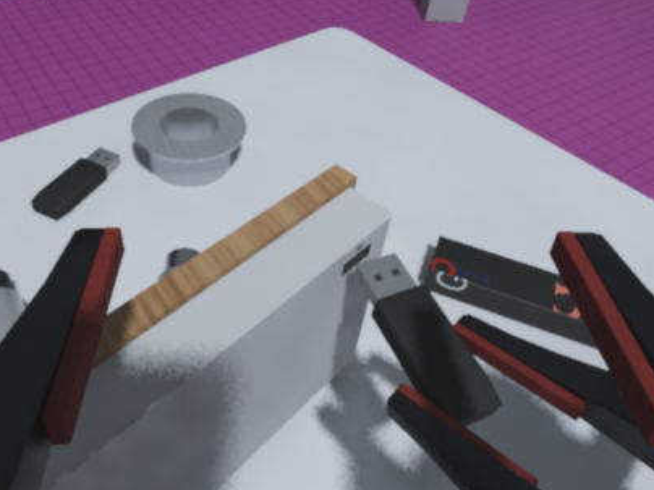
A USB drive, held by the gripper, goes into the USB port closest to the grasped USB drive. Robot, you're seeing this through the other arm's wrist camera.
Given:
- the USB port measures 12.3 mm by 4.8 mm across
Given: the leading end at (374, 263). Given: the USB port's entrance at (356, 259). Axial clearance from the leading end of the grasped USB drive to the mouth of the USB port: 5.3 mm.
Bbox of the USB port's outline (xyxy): [341, 242, 371, 277]
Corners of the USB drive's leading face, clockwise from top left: (356, 264), (395, 251), (391, 261), (353, 274)
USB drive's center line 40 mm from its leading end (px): (460, 397)
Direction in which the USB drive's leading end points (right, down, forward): [-0.40, -0.70, 0.58]
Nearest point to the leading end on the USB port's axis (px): (372, 270)
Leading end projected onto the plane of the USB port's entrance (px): (358, 252)
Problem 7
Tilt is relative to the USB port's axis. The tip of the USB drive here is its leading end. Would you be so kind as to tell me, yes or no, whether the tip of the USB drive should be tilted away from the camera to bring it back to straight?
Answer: No
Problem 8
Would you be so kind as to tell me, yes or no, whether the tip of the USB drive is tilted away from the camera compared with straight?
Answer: Yes
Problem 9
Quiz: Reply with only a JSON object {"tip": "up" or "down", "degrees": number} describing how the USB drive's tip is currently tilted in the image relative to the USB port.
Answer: {"tip": "up", "degrees": 21}
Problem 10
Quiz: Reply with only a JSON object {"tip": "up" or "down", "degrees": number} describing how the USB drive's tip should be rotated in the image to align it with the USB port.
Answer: {"tip": "down", "degrees": 21}
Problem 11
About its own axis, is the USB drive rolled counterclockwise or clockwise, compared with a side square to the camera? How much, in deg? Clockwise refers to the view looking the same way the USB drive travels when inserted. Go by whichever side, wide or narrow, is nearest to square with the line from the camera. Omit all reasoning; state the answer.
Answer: Clockwise, 30 deg
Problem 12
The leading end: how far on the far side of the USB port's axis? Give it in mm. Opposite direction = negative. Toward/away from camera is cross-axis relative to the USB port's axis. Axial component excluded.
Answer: -1.9
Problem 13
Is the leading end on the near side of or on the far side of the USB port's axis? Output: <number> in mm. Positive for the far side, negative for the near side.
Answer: -1.9
